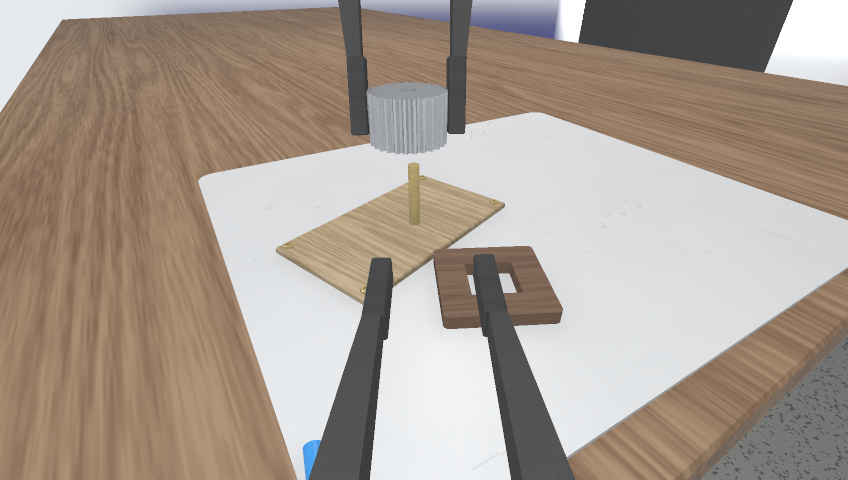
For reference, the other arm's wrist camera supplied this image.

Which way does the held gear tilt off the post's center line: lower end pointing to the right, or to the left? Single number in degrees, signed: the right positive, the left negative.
0
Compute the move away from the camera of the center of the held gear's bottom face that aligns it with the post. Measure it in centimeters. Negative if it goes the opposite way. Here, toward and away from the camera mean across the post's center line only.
4.4
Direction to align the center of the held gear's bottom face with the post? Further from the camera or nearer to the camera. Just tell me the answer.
further
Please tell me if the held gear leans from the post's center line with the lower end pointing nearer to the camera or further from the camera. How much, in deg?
nearer, 1°
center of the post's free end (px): (413,164)
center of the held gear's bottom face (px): (408,141)
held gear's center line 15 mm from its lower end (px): (407,108)
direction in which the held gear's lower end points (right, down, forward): [0.01, 0.86, 0.52]
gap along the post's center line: 3.0 cm
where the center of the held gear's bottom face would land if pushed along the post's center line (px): (409,198)
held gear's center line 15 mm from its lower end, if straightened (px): (408,109)
